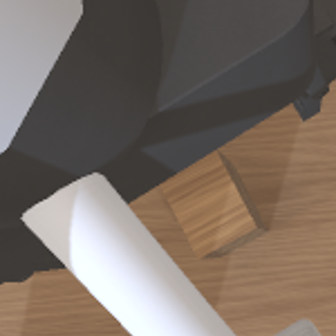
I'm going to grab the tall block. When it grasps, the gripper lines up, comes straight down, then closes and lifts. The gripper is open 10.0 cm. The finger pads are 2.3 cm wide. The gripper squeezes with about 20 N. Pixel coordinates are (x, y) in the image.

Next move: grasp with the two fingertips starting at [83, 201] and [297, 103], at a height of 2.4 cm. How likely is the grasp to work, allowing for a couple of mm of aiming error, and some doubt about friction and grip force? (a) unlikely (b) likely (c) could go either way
c
